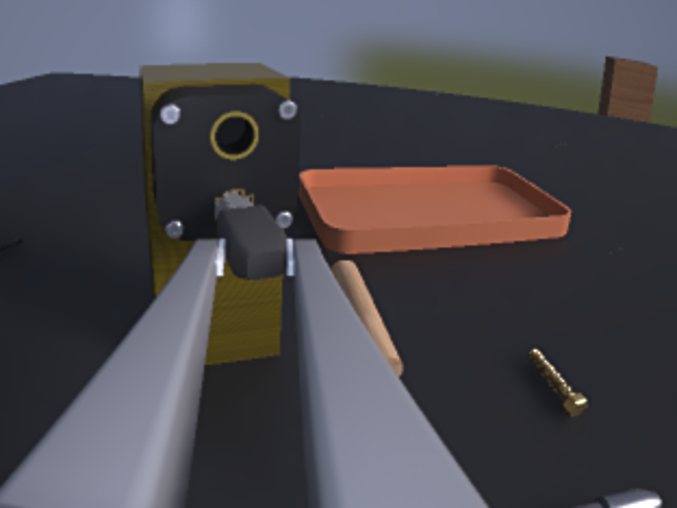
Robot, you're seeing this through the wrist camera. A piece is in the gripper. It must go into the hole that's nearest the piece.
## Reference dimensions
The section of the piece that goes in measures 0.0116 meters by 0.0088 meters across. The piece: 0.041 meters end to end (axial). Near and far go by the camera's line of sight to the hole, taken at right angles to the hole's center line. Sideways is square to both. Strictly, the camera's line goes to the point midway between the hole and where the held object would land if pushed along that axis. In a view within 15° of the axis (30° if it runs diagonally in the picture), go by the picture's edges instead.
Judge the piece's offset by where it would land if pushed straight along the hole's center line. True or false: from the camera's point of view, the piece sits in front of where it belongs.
True
